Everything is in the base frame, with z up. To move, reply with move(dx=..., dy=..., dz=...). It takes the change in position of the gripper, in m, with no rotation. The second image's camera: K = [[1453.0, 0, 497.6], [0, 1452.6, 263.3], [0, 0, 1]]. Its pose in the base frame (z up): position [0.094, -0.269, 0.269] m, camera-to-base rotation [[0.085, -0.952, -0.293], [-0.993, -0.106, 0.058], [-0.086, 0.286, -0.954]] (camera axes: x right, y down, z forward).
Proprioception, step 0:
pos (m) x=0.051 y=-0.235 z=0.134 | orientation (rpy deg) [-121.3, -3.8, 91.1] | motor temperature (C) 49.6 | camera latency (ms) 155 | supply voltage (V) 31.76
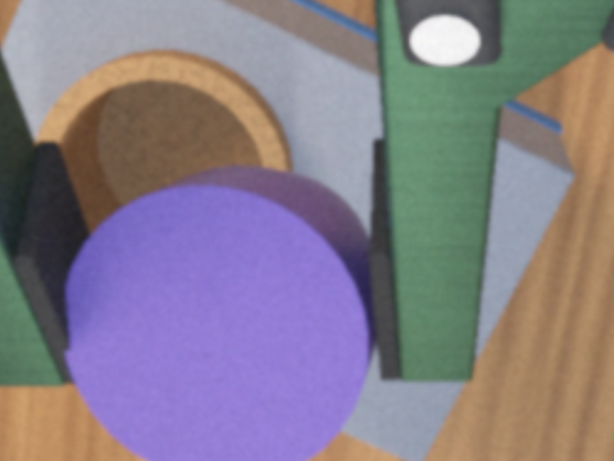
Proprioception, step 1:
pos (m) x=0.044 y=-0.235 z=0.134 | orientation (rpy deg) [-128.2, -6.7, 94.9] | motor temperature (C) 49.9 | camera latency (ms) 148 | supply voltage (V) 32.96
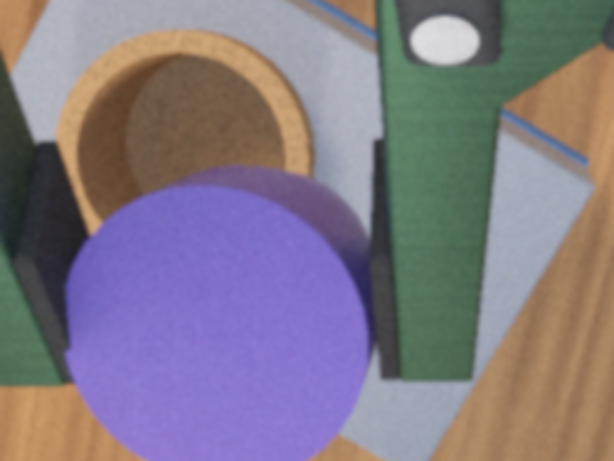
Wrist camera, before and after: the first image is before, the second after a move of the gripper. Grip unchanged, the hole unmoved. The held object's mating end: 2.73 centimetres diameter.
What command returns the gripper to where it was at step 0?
move(dx=0.007, dy=0.000, dz=0.000)
